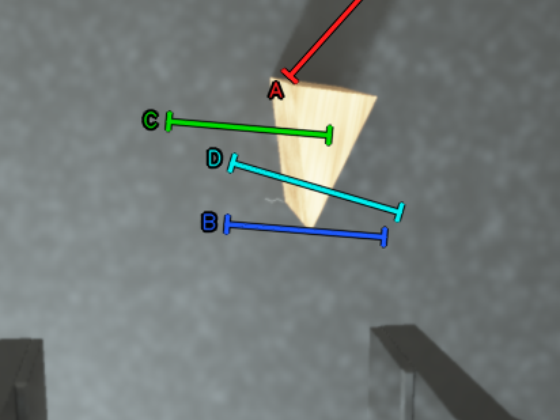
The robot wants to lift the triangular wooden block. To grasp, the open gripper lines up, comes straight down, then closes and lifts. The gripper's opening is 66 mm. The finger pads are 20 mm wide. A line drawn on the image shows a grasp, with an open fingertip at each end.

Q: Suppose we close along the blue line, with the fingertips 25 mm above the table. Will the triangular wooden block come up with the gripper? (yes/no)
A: yes
